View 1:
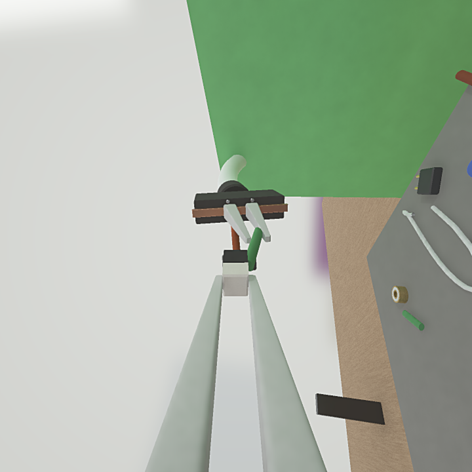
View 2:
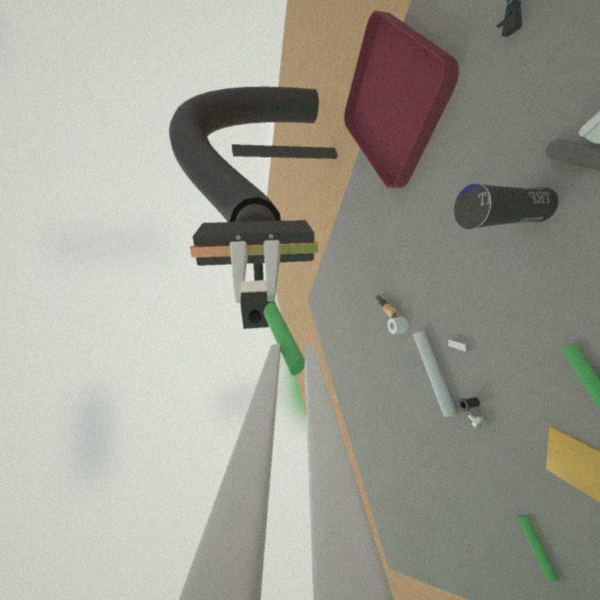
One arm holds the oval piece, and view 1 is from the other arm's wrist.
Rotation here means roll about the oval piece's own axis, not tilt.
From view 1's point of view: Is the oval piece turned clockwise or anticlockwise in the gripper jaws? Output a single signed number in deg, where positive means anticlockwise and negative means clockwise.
+21
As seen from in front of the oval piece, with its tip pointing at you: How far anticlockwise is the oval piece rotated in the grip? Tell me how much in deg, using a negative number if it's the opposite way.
+21
